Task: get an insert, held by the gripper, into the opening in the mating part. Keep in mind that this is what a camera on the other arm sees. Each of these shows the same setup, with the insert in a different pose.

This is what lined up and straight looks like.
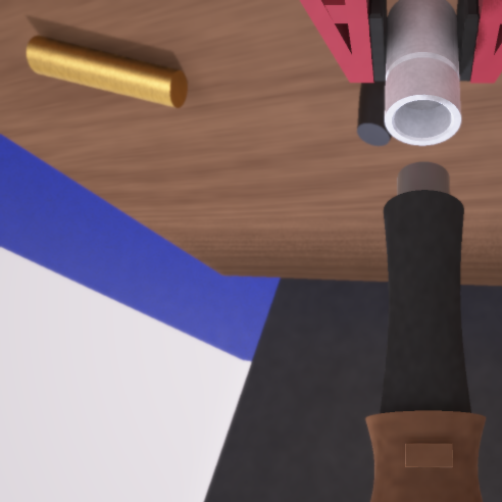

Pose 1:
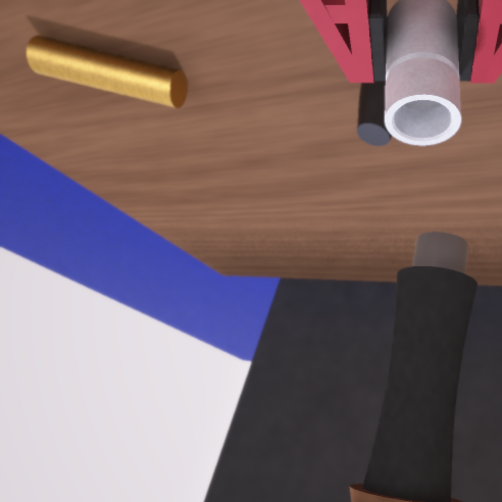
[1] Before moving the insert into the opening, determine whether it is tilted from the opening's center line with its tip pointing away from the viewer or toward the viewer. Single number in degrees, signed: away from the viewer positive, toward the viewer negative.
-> -5
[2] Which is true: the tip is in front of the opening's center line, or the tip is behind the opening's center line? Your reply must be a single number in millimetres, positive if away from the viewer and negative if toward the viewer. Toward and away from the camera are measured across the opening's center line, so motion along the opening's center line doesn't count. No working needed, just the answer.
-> 3.2
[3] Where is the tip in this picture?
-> (442, 241)
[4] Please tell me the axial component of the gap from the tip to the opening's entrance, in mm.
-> 22.4 mm

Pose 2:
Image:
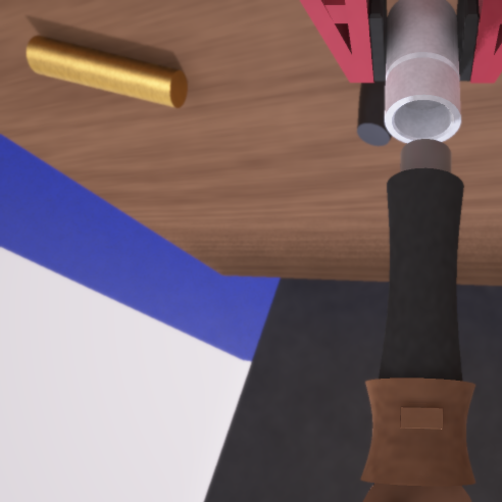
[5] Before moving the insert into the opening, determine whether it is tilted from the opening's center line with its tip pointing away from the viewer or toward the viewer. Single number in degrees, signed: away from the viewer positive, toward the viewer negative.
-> -5
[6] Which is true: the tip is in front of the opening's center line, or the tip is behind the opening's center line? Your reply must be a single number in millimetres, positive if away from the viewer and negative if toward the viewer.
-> 1.5
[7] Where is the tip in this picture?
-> (426, 152)
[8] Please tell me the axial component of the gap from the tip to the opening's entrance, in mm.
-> 5.4 mm

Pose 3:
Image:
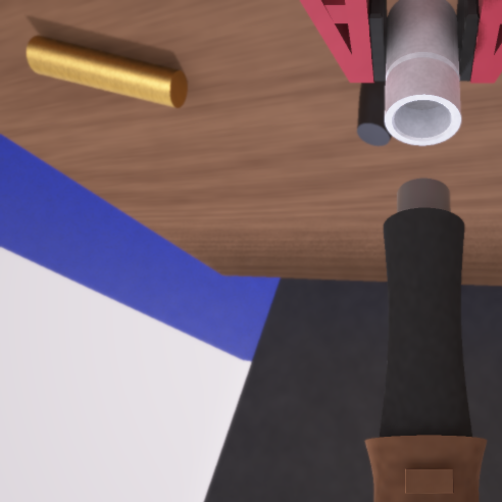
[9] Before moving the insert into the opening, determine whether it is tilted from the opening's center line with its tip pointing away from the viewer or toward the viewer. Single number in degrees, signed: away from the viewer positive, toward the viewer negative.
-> 0
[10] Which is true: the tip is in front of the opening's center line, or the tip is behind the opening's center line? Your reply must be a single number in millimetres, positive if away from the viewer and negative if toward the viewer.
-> 0.0
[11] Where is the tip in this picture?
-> (423, 192)
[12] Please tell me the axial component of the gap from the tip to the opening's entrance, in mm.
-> 14.6 mm

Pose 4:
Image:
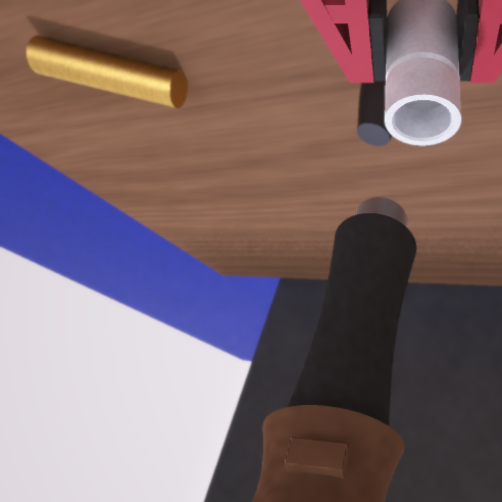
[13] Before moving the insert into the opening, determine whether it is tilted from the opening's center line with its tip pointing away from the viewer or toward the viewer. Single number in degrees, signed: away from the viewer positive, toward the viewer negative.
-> 19
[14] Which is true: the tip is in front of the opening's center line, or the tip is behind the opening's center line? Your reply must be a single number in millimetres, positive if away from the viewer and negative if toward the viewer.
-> 2.6
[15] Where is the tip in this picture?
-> (381, 216)
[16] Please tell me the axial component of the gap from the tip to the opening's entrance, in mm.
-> 17.9 mm

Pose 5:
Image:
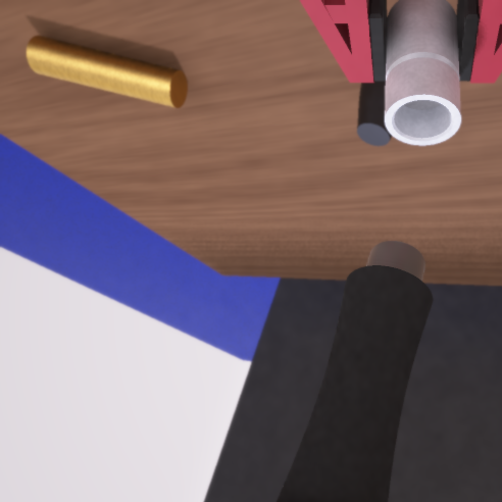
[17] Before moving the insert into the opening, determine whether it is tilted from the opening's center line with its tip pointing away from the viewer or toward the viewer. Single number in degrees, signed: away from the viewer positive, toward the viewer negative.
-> 14
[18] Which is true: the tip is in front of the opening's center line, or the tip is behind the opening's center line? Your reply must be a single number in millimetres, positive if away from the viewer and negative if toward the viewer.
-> -1.4
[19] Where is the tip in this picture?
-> (398, 258)
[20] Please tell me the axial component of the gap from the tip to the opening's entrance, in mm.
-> 27.5 mm

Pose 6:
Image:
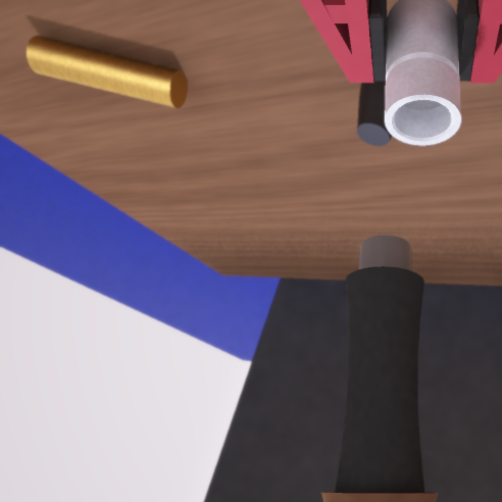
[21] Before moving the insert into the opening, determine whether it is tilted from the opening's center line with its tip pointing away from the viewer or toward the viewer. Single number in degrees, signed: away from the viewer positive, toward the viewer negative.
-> 0
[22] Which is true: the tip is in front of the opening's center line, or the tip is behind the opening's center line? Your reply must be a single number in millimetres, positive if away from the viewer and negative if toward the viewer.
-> 6.5
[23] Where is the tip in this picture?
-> (385, 246)
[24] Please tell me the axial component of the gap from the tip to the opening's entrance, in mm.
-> 21.6 mm

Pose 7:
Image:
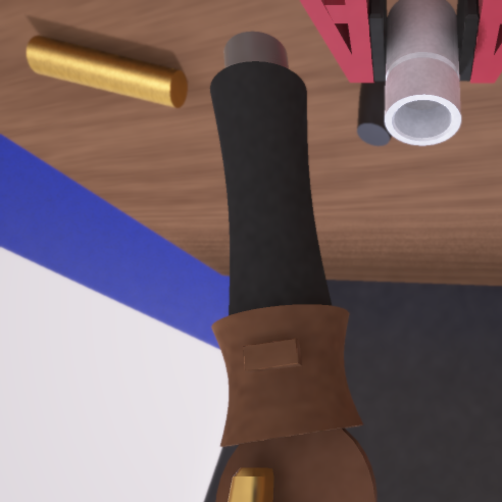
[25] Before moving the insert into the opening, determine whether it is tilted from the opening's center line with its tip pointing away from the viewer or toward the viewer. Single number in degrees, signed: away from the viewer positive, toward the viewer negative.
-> -5
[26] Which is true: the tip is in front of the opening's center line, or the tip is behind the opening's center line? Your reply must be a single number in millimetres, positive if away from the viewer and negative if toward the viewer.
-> -12.7
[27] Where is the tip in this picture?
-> (255, 52)
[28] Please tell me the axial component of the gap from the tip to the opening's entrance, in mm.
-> 1.0 mm
